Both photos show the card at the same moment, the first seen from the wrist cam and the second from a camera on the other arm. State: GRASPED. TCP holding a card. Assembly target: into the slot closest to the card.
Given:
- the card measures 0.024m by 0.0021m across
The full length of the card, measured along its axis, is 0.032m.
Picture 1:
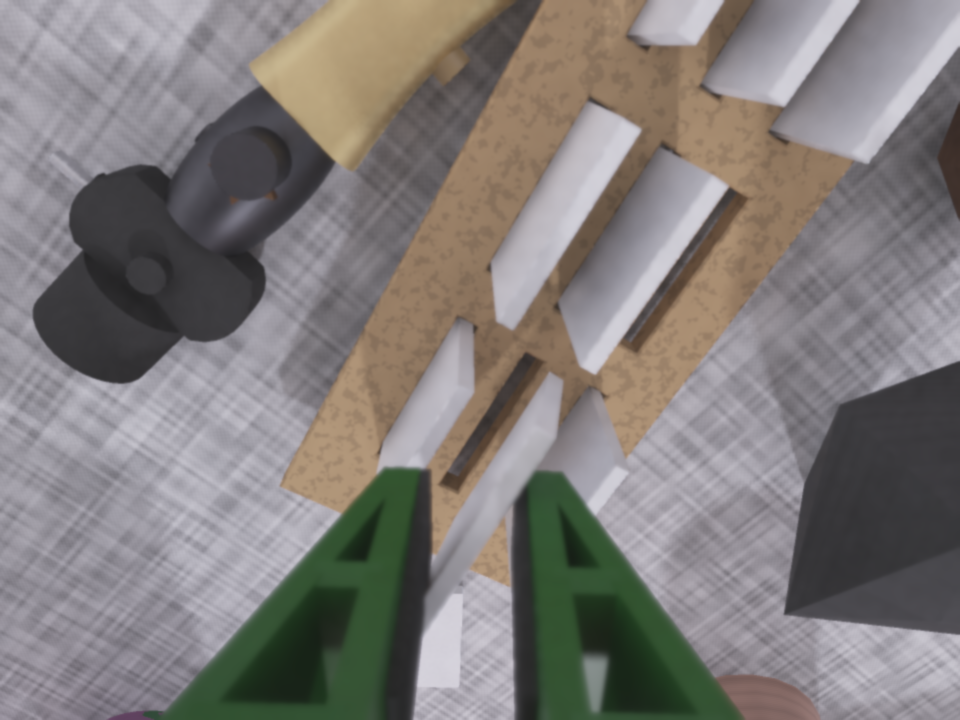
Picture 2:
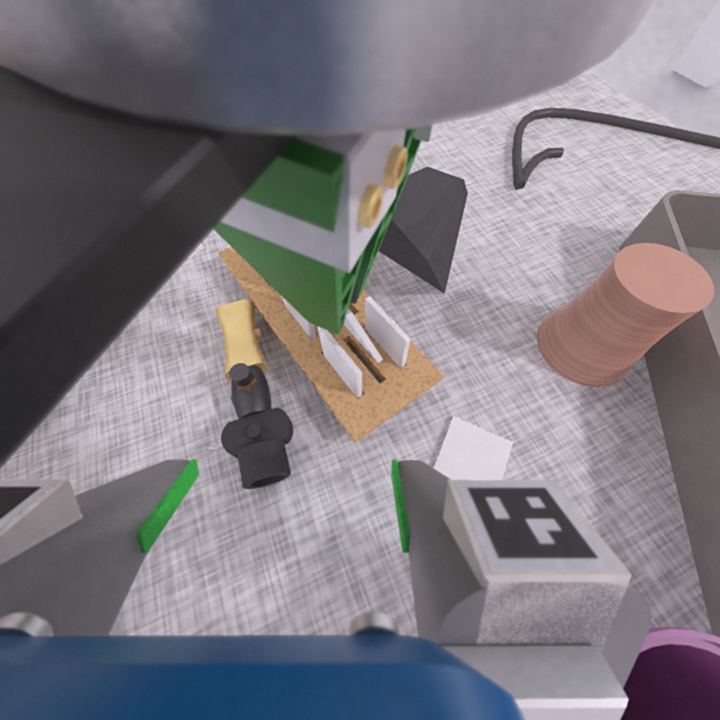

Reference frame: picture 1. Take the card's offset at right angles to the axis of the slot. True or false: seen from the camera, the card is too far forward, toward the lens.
True
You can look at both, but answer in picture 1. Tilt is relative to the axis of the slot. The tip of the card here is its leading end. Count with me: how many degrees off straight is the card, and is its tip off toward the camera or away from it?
18 degrees, away from the camera.
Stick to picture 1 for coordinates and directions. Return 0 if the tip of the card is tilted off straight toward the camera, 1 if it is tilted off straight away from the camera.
1
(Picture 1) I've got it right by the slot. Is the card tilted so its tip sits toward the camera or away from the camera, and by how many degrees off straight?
Tip away from the camera, 18°
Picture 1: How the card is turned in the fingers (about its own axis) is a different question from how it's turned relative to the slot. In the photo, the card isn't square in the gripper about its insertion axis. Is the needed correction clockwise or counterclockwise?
Counterclockwise
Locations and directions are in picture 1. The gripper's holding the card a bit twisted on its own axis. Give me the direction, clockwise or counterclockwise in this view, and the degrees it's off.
Clockwise, 30°
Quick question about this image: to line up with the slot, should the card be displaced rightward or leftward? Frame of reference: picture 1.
It should be displaced leftward.
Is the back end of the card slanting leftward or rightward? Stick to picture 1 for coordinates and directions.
It slants leftward.
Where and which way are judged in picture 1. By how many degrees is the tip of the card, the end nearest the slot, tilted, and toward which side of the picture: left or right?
7° to the right
